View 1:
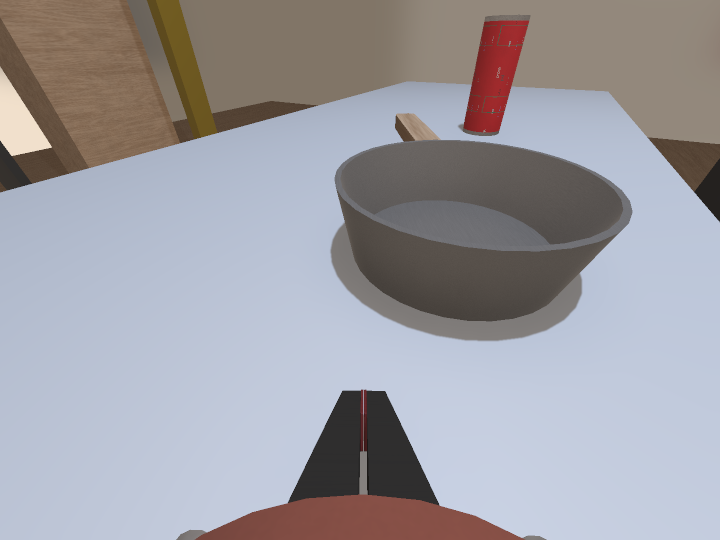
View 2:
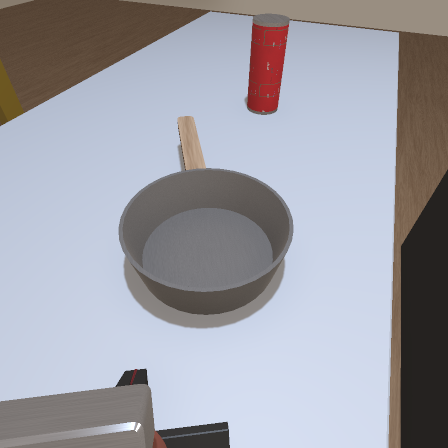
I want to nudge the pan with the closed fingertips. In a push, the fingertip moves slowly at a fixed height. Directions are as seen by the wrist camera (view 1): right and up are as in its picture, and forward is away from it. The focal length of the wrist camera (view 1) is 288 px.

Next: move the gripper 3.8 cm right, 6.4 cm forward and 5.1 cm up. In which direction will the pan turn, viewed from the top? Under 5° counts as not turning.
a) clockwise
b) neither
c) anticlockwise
b
